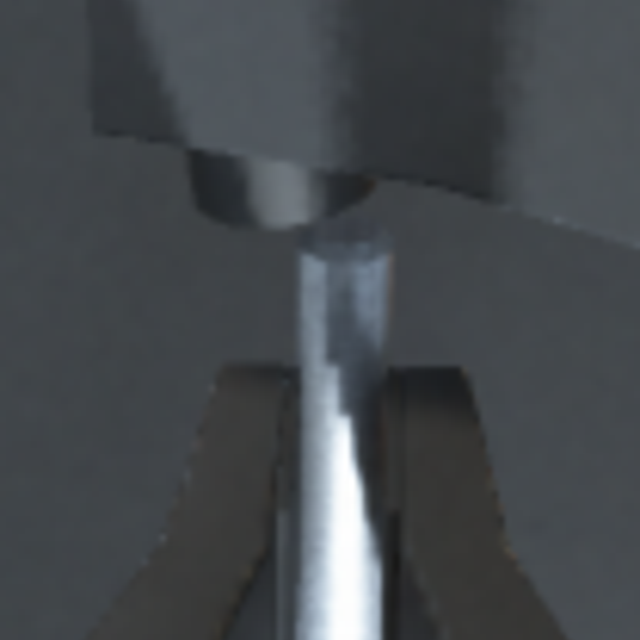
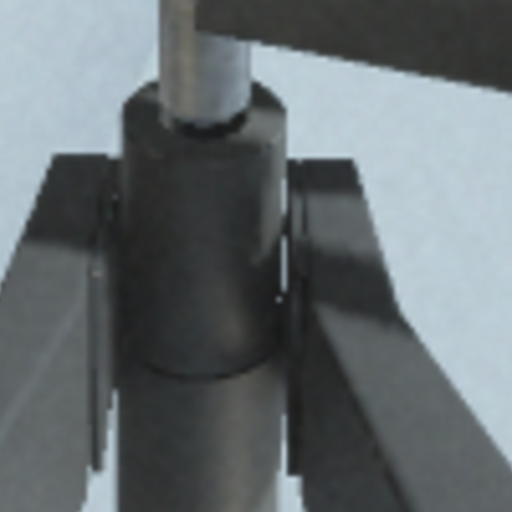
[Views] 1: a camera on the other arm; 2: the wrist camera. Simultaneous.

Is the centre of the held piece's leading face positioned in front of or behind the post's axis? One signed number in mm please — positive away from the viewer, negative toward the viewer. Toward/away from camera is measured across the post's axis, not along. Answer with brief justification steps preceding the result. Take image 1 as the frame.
Image 1: leading end at [287, 189], post at [347, 228]
Image 2: leading end at [204, 113], post at [203, 110]
Let g be the gap along the axis, d the offset away from image 1's camera, and s the offset to the right in image 1
s ≈ -4.9 mm
In image 1 it looks 3.0 mm out along the axis: 0.9 g + 0.44 d + 0.01 s = 3.0
In image 2 it looks 0.0 mm across the axis (right is positive): -0.96 d - 0.29 s = 0.0
Solving: g = 2.7 mm, d = 1.5 mm
Answer: +1.5
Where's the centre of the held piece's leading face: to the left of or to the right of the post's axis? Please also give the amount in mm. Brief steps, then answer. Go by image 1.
Leading end at [287, 189], post at [347, 228]
Gap along the axis ≈ 2.7 mm
Pushed straight on, it lands at [287, 220]
Its miss has a component of 60.3 px to the left
Scale that way ≈ 12.4 px/mm
Offset = 60.3 / 12.4 = 4.9 mm
Answer: 4.9 mm left
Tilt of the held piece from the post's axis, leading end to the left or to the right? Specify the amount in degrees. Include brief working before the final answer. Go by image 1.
Leading end at [287, 189]
10 mm back along its center line: [270, 72]
If it were straight, that would be at [287, 73]
The difference has a component of 18.0 px to the left
At about 12.72 px/mm, that's 18.0 / 12.72 = 1.4 mm
Its rear end leans asin(1.4 / 10) = 8° that way, so its leading end points to the right
Answer: 8° right
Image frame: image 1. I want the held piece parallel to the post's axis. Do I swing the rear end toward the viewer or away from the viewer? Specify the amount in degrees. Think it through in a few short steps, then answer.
If it were straight, the held piece would be seen about 65° from end-on
It's seen about 68° from end-on
Its rear end leans 68 - 65 = 3° away from the viewer, so its leading end points toward the viewer
Answer: 3° toward
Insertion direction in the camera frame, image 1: [-0.03, 0.94, 0.35]
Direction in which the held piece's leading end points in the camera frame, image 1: [0.11, 0.94, 0.32]
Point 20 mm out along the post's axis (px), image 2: [200, 314]
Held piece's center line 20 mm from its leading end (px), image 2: [201, 290]
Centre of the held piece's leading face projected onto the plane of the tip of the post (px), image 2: [204, 85]
